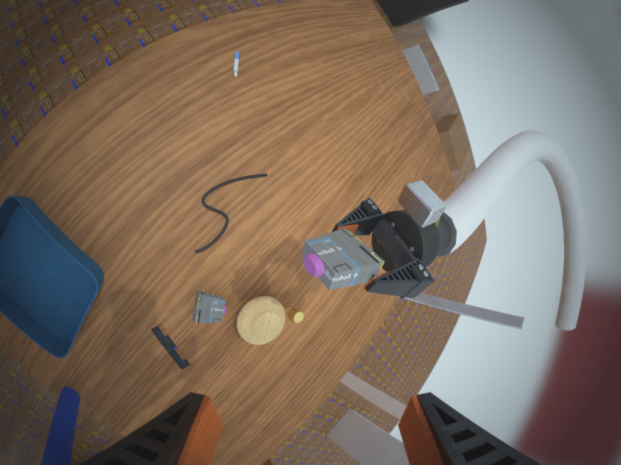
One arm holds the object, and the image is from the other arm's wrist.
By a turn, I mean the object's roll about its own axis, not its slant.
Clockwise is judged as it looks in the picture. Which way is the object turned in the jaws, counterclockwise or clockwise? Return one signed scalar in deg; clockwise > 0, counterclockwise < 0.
-15.8
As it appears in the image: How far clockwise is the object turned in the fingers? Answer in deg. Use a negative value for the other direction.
-15.8
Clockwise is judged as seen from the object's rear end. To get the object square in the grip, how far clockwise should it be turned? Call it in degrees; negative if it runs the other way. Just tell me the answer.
-15.8
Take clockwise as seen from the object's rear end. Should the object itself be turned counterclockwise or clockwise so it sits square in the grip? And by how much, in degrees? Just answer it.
15.8° counterclockwise
